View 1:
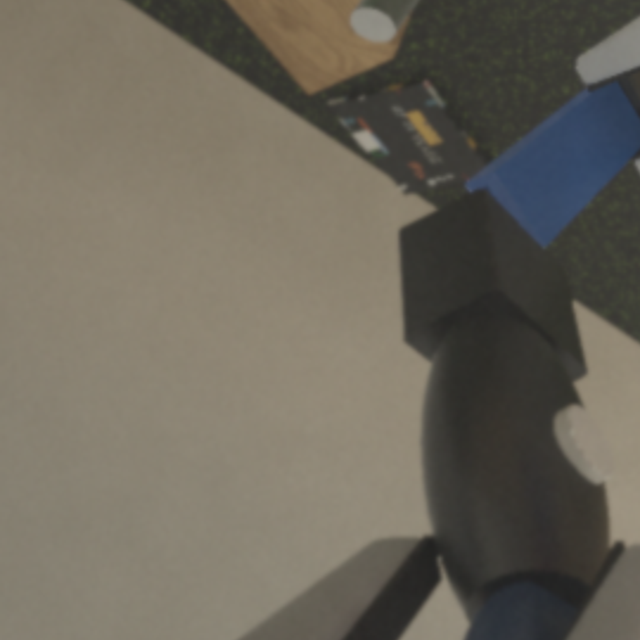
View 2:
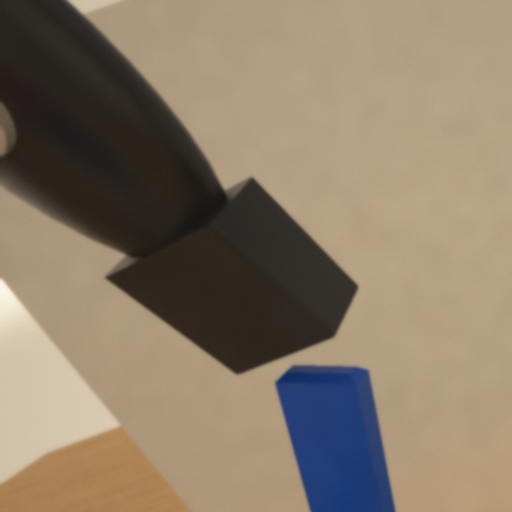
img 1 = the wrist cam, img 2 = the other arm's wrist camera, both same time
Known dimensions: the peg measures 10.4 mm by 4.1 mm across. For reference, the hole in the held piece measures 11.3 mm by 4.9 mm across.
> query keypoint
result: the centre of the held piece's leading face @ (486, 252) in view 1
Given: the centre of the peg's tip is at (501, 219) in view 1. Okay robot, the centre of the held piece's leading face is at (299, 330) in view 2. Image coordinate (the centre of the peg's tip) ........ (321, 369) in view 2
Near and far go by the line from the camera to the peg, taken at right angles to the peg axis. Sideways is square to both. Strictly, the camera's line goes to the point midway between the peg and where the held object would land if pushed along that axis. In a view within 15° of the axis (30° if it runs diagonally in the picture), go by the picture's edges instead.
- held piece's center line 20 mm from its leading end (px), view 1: (504, 381)
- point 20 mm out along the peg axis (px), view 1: (403, 307)
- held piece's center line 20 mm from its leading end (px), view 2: (149, 200)
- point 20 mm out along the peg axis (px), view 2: (285, 213)
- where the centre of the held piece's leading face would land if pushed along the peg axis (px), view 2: (309, 368)
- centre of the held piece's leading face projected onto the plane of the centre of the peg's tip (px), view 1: (509, 230)
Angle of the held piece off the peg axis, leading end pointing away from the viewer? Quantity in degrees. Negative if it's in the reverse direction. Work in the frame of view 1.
+11
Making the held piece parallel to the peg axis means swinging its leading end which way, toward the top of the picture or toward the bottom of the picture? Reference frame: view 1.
down
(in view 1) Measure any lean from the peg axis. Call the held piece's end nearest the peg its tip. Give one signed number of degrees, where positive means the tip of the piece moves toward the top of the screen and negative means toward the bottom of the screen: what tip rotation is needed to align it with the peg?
-30
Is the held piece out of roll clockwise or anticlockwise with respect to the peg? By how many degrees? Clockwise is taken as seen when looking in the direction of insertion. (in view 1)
3° clockwise
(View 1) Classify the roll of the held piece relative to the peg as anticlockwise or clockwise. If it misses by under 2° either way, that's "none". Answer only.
clockwise
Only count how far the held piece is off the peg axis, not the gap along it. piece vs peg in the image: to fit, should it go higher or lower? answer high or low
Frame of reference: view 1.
high
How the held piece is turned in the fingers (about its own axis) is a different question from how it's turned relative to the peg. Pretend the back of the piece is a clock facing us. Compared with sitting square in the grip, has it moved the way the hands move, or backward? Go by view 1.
It has moved backward, 19°.
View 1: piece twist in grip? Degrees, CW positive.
-19°
